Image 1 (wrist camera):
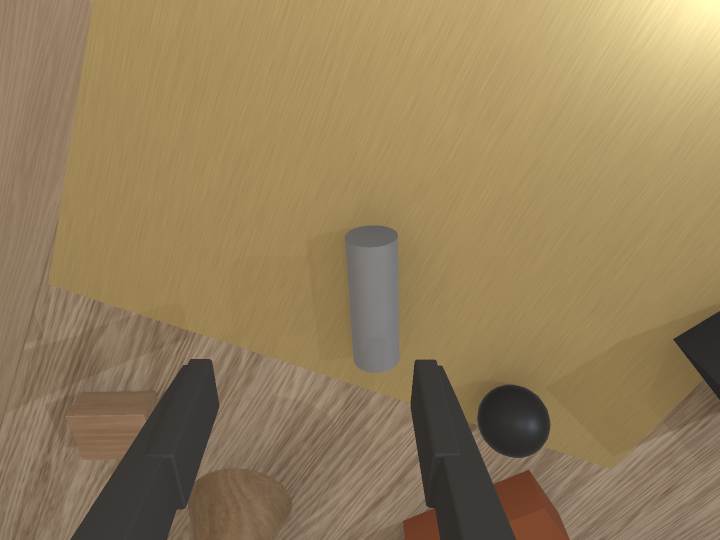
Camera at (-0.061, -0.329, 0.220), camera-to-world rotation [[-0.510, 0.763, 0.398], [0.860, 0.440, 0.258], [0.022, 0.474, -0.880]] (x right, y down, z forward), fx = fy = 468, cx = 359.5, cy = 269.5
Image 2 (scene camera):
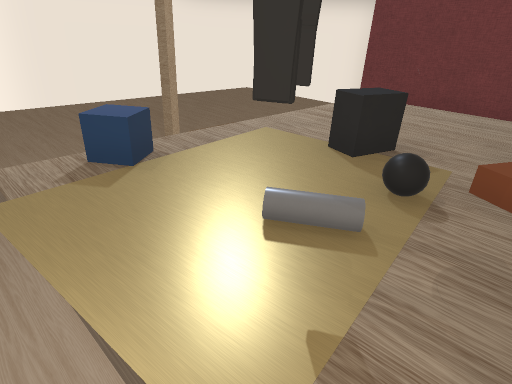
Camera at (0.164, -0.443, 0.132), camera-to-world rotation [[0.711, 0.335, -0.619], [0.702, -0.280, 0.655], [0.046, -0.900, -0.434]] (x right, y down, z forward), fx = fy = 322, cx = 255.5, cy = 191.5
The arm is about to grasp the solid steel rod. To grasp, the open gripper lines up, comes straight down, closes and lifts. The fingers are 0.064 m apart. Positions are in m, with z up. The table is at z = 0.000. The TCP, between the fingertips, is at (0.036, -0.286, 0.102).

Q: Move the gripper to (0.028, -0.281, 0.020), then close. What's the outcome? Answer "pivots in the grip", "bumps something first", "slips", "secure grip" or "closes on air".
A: slips
